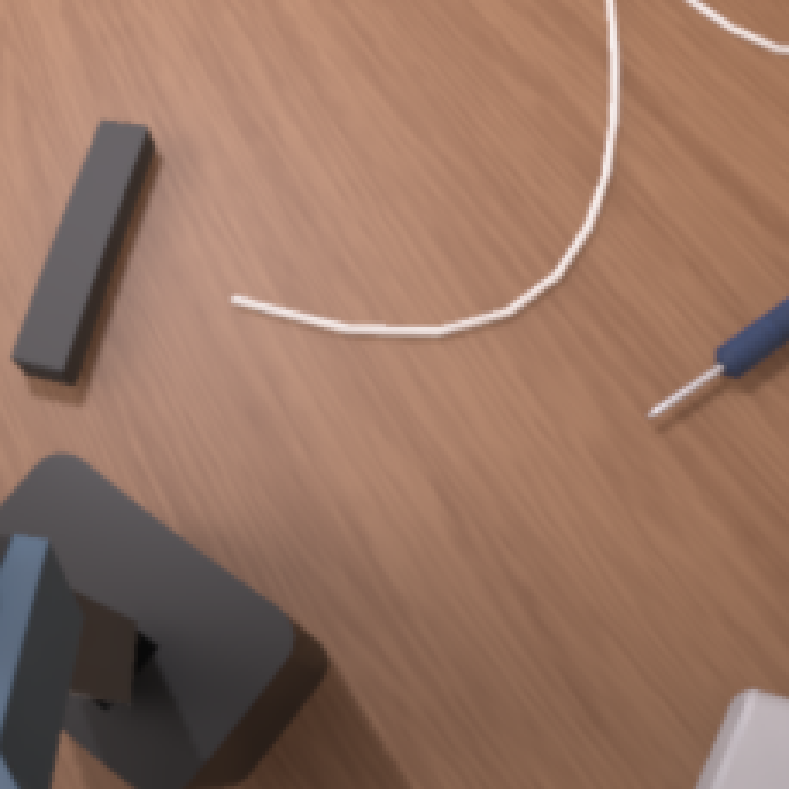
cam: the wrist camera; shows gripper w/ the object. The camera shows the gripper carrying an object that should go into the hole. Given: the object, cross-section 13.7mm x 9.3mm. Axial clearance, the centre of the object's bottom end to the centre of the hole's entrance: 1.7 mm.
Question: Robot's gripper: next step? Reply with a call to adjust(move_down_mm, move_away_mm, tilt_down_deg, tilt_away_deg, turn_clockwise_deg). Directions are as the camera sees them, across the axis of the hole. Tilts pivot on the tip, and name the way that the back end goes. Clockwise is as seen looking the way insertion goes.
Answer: adjust(0.1, 0.0, 0, 0, 33)
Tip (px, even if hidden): x=106, y=659
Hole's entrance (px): x=109, y=660
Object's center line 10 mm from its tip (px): x=85, y=651
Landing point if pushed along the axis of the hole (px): x=109, y=660
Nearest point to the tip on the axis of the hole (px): x=106, y=659
